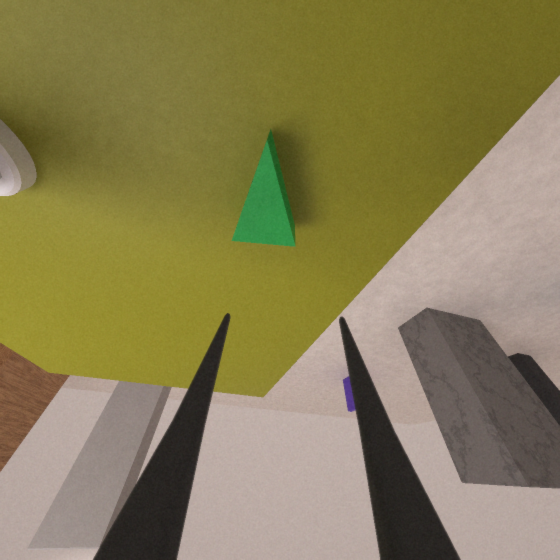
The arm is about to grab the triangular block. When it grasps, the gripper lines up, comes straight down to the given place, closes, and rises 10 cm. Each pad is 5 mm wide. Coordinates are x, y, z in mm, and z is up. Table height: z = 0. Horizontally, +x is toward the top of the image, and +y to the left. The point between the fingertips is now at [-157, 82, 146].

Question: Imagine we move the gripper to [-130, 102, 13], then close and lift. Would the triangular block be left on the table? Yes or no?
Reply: No

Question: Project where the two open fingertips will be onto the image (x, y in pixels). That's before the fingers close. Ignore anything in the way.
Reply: [232, 180] and [300, 180]
